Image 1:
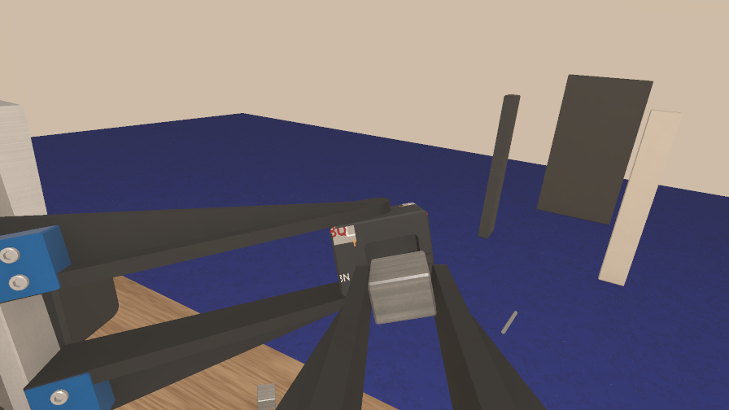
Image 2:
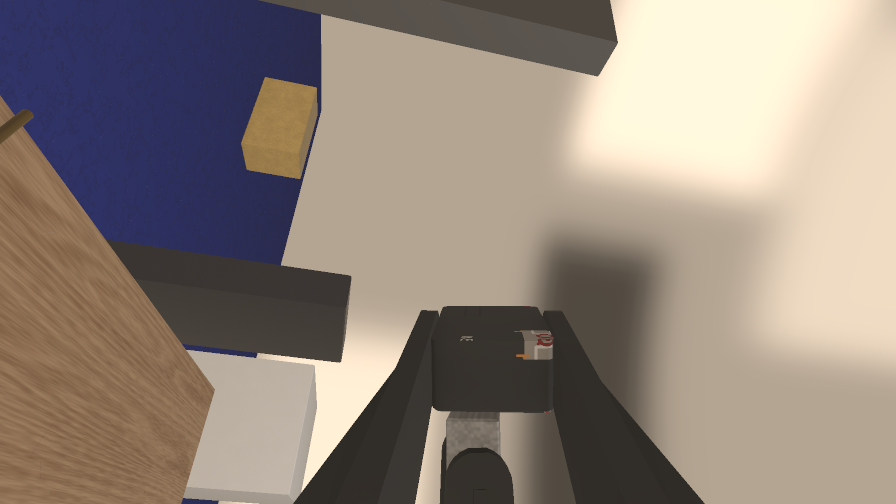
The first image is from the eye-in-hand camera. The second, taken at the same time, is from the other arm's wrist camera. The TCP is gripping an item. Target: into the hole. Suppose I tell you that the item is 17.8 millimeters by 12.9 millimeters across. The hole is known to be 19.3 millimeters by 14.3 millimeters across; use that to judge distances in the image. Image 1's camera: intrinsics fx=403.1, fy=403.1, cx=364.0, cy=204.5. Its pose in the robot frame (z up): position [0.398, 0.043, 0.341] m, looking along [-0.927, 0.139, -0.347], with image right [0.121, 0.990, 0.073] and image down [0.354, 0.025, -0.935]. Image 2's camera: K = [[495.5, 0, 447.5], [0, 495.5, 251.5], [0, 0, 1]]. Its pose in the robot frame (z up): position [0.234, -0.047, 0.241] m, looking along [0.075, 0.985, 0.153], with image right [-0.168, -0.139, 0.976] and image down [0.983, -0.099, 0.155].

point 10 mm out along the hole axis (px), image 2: x=483, y=417
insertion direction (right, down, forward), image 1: [-0.13, -0.18, 0.98]
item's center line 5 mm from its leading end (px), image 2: x=474, y=430
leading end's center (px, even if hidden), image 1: x=400, y=272
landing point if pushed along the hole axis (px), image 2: x=474, y=379
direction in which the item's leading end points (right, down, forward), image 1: [0.07, -0.20, 0.98]

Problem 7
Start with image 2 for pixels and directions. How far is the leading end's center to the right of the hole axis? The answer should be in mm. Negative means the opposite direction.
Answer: -2.4

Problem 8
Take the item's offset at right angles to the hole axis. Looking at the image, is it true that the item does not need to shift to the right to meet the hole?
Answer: No

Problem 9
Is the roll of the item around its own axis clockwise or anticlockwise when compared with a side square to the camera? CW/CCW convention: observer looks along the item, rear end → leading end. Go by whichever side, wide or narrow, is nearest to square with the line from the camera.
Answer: anticlockwise
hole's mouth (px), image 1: x=393, y=258

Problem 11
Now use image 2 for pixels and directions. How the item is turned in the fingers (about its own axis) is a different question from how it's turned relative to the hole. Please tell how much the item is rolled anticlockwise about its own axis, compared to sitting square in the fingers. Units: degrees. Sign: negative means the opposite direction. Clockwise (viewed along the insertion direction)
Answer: 9
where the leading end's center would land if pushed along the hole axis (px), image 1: x=395, y=264

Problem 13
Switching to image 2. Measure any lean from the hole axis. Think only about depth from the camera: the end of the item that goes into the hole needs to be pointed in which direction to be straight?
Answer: Toward the camera

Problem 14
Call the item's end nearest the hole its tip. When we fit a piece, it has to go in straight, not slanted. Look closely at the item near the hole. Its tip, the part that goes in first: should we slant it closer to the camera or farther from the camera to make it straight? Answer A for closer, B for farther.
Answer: A
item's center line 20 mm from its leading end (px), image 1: x=402, y=298
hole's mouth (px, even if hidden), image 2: x=483, y=379
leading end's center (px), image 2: x=474, y=410
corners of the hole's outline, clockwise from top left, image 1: x=363, y=243, x=417, y=233, x=422, y=271, x=370, y=282
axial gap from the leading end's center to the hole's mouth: 8.5 mm

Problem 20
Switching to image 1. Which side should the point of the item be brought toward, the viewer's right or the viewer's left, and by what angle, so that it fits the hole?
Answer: The viewer's left, 11°

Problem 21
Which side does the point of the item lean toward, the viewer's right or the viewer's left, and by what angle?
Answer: The viewer's right, 11°
